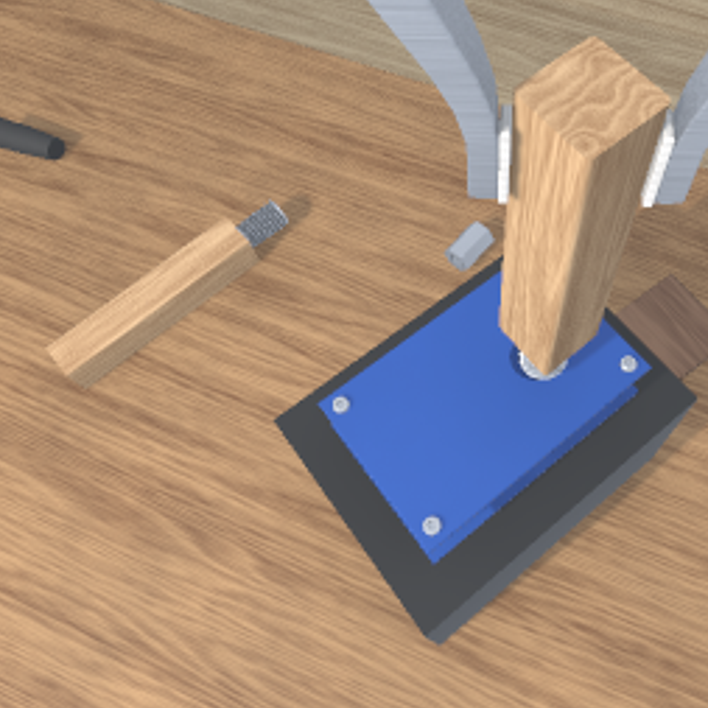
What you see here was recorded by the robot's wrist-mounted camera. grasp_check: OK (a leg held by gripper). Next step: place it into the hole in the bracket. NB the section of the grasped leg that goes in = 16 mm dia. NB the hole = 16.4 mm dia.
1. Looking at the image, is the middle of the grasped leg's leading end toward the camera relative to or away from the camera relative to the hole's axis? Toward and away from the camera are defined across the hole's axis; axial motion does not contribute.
toward
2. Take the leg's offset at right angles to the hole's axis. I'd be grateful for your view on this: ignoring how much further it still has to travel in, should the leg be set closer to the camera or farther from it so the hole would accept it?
farther
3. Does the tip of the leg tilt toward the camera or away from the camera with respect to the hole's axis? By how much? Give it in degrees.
away, 1 deg
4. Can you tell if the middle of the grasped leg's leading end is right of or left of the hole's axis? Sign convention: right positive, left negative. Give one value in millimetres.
+2.6
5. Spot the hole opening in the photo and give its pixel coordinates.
[534, 356]
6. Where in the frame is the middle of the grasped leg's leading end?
[542, 357]
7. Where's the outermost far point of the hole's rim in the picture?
[538, 334]
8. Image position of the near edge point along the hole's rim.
[530, 379]
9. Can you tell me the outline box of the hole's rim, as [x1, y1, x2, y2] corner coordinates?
[509, 334, 559, 380]
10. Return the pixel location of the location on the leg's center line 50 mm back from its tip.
[555, 289]
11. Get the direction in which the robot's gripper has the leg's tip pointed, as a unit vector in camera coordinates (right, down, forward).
[0.02, 0.45, 0.89]
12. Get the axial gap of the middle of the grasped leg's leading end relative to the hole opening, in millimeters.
6.7 mm
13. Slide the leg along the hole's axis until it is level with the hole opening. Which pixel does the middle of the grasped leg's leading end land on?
[541, 364]
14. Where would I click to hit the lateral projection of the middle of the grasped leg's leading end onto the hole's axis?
[535, 349]
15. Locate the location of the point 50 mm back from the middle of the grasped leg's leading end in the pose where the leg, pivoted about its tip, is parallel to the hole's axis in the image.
[555, 286]
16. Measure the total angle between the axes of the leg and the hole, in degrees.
1 deg
